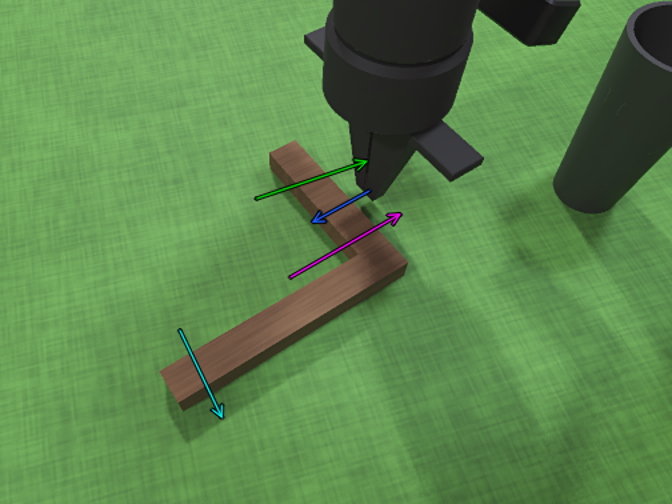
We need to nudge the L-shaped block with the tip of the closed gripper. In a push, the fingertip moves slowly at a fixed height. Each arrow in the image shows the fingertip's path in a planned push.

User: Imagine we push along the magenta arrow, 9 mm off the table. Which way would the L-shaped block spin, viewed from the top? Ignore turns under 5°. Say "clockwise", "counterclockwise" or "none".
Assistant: none
